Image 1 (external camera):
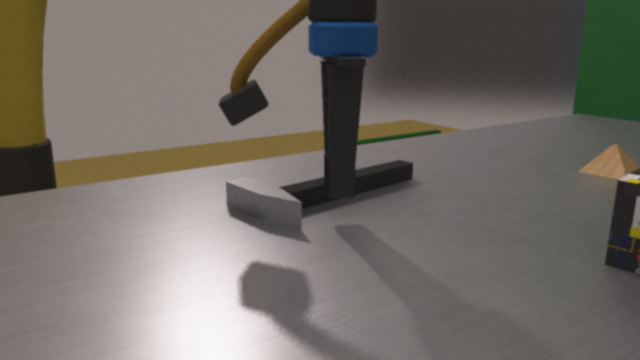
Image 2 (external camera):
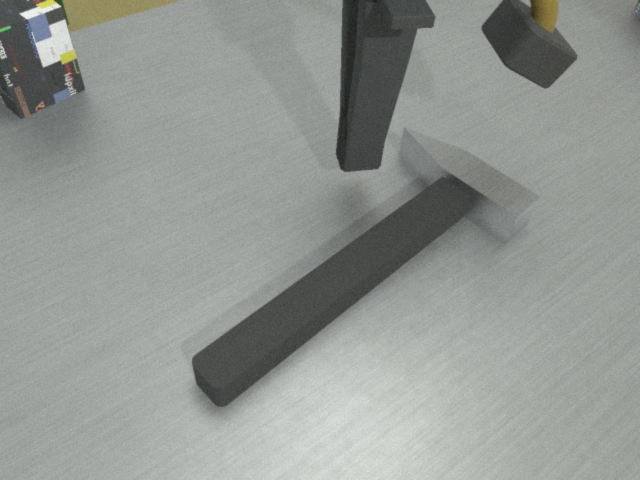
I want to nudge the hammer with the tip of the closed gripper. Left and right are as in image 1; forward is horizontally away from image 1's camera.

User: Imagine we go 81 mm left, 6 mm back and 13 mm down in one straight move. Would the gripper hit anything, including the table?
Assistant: Yes
